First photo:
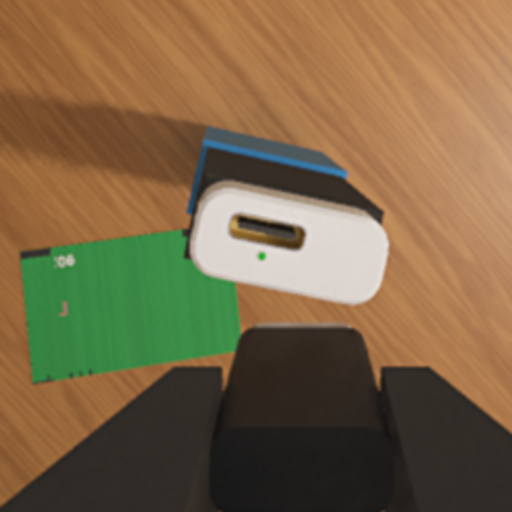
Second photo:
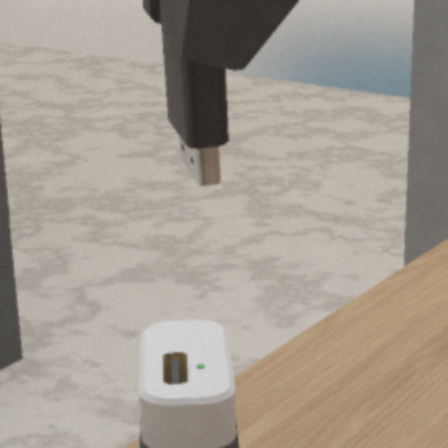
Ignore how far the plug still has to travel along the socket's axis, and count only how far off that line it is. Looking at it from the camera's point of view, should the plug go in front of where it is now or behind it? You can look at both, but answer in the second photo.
front
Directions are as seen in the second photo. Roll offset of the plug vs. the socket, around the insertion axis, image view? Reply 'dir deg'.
ccw 13.1
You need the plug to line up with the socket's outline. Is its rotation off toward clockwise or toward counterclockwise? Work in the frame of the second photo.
It's off toward counterclockwise.
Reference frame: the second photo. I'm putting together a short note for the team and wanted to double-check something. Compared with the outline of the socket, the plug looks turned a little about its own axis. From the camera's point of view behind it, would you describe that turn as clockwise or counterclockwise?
Counterclockwise
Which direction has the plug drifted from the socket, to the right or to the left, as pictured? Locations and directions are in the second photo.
It has drifted to the right.
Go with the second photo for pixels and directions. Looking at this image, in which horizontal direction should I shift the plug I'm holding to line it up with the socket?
To the left.
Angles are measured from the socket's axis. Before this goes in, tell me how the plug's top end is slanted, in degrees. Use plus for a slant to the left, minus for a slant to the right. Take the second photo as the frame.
+1.6°
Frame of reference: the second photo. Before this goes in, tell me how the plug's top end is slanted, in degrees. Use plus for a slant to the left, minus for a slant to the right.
+1.6°
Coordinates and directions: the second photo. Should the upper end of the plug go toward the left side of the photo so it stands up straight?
No
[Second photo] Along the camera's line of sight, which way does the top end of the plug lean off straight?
Toward the camera
